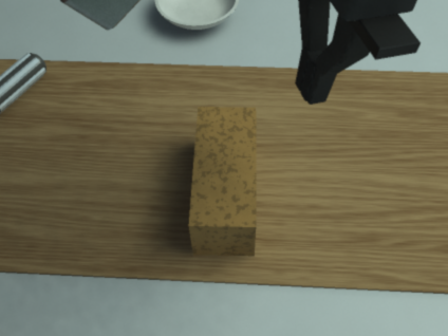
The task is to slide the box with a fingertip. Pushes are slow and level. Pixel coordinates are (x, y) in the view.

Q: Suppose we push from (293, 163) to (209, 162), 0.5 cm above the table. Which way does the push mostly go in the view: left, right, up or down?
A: left

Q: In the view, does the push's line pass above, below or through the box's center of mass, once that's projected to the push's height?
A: Above it

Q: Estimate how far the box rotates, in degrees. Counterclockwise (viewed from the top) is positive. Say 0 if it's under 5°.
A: 39
